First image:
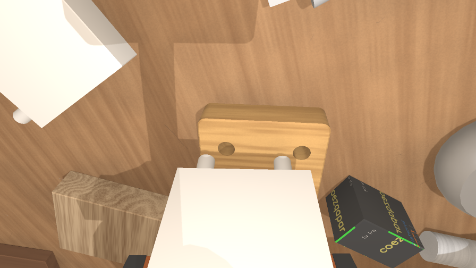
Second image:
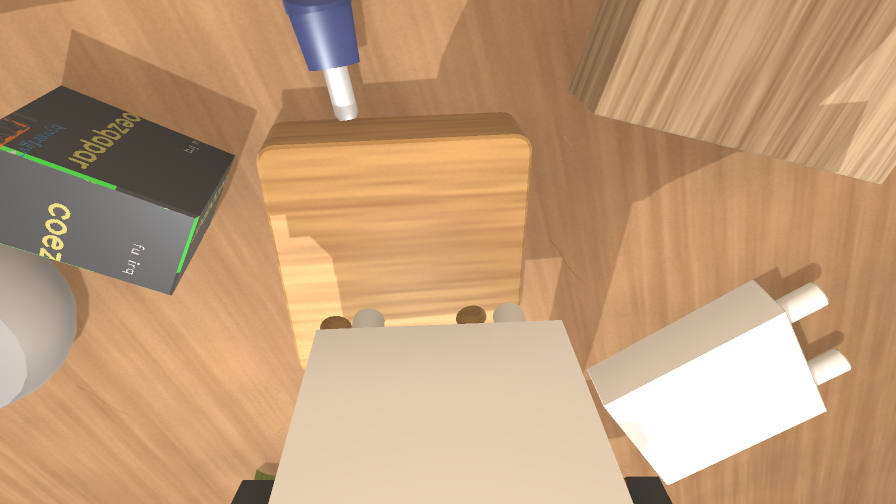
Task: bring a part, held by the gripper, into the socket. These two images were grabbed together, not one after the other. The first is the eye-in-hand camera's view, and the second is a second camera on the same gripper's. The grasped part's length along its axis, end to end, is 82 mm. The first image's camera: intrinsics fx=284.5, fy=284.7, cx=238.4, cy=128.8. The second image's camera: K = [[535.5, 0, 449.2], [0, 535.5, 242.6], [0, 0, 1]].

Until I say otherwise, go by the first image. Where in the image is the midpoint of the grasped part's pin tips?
(244, 160)
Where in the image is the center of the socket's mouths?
(263, 151)
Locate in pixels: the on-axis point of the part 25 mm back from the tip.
(243, 197)
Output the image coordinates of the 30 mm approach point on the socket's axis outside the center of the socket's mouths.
(261, 192)
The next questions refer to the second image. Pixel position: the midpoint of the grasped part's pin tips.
(438, 317)
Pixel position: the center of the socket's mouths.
(404, 322)
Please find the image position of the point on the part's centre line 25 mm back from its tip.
(442, 377)
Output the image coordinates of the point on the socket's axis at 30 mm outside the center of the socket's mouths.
(409, 401)
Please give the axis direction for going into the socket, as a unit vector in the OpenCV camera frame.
[-0.11, -0.53, 0.84]
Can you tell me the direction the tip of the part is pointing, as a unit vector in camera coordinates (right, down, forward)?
[-0.05, -0.47, 0.88]
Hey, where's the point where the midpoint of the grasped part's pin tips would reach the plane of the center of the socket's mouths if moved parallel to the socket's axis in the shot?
(437, 309)
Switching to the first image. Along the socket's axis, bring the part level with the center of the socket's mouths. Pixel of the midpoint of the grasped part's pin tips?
(244, 156)
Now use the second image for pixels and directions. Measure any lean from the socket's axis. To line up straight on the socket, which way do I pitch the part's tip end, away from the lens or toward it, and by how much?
Toward the lens, 4°
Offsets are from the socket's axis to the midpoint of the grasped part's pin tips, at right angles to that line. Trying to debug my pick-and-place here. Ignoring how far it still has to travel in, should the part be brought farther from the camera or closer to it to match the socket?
Farther
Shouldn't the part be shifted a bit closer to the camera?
No
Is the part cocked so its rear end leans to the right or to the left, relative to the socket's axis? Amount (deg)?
3 deg left
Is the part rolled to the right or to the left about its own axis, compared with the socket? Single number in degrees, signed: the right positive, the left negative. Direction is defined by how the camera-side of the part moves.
0
